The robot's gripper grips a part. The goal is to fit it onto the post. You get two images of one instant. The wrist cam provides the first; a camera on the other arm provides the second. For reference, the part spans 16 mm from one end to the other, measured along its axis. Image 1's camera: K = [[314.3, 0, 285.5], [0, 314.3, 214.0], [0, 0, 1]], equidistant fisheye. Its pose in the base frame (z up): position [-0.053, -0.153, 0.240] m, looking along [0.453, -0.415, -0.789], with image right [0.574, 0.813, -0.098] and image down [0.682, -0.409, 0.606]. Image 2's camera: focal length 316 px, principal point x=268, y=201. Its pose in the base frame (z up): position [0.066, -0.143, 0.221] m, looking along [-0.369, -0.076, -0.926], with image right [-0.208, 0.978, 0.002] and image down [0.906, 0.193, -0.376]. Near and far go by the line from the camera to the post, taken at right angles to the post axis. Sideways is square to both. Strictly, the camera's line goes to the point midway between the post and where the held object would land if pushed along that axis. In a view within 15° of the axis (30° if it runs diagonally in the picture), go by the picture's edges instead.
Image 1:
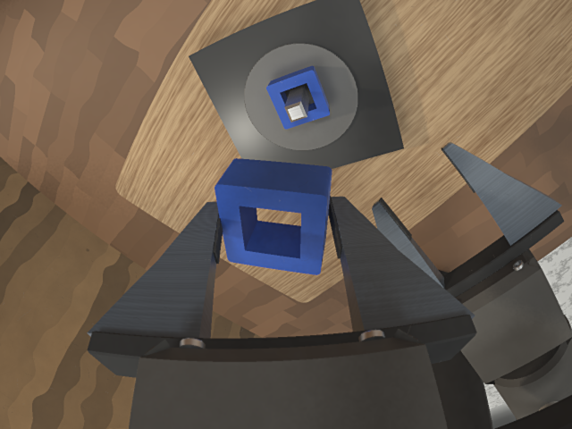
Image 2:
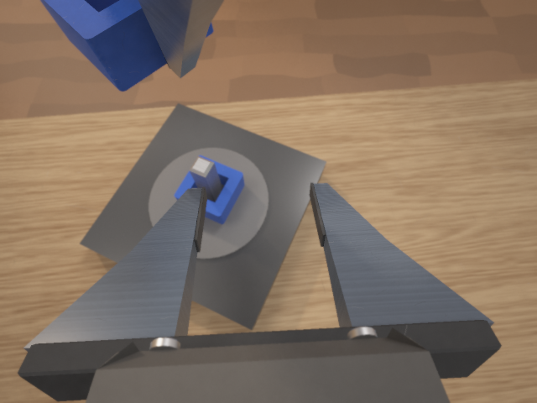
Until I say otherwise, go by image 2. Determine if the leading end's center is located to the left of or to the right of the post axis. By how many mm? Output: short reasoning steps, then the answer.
Leading end at x=140, y=36, post at x=201, y=165
Gap along the axis ≈ 86.7 mm
Pushed straight on, it lands at x=198, y=170
Its miss has a component of 4.4 px left
Scale that way ≈ 1.81 px/mm
Offset = 4.4 / 1.81 = 2.4 mm
=> Left, 2.4 mm
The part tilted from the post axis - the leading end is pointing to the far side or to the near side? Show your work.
If it were straight, the part would be seen about 52° from end-on
It's seen about 58° from end-on
Its rear end leans 58 - 52 = 6° to the far side, so its leading end points to the near side
=> Near side
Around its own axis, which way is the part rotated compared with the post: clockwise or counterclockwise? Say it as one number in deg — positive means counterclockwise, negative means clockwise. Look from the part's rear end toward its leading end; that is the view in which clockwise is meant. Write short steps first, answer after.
Across its leading end, its midline runs from x=93, y=65 to x=183, y=9
Matched to the post, that would run from x=107, y=73 to x=169, y=3
So it's rolled about 22° clockwise
=> -22
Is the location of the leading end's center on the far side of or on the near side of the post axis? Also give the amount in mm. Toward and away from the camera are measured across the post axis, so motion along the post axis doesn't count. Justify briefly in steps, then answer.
Image 2: leading end at x=140, y=36, post at x=201, y=165
Image 1: leading end at x=281, y=202, post at x=295, y=112
Let g be the gap along the axis, d the offset away from image 2's camera, and s the offset to the right in image 2
s ≈ -2.4 mm
In image 2 it looks 42.4 mm out along the axis: 0.51 g + 0.86 d + 0.01 s = 42.4
In image 1 it looks 1.9 mm across the axis (right is positive): -0.99 d + 0.13 s = 1.9
Solving: g = 87.0 mm, d = -2.2 mm
=> Near side, 2.2 mm
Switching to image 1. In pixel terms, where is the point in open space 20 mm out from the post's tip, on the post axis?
x=293, y=125
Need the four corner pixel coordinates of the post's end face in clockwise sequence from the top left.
x=287, y=109, x=299, y=105, x=303, y=116, x=292, y=120
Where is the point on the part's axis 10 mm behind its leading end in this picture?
x=275, y=221
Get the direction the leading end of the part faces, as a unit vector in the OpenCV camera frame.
[0.20, -0.61, 0.76]
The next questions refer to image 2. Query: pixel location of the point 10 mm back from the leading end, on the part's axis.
x=124, y=3
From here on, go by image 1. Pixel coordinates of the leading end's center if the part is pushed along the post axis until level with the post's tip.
x=297, y=117
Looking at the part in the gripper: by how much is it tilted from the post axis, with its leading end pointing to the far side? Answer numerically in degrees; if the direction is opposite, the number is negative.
-2
